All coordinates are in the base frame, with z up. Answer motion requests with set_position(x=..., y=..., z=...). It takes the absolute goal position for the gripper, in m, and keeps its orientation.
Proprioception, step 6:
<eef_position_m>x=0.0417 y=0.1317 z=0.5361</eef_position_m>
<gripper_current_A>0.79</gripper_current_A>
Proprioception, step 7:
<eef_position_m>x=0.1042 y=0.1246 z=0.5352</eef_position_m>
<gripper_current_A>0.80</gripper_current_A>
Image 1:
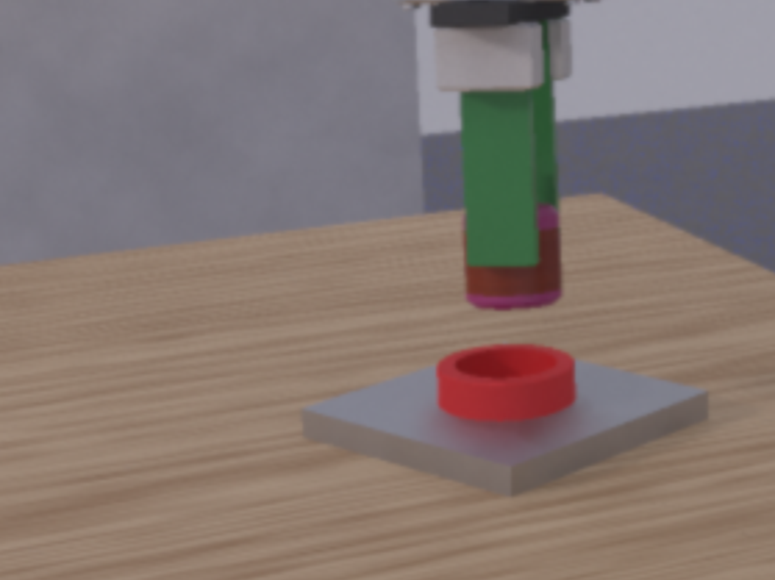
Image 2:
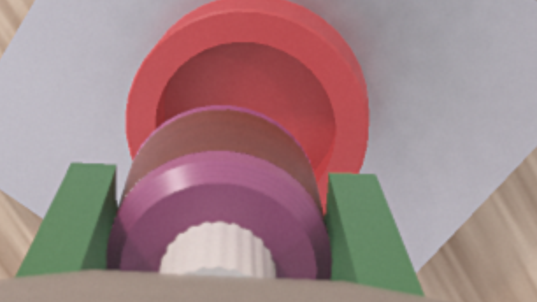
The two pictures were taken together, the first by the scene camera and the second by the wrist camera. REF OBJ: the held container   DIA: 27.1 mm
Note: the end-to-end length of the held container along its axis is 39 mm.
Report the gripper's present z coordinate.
0.5352 m
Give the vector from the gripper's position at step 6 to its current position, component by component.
x=0.0625 y=-0.0071 z=-0.0009
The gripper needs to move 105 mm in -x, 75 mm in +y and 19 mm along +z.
set_position(x=-0.0008, y=0.1996, z=0.5542)
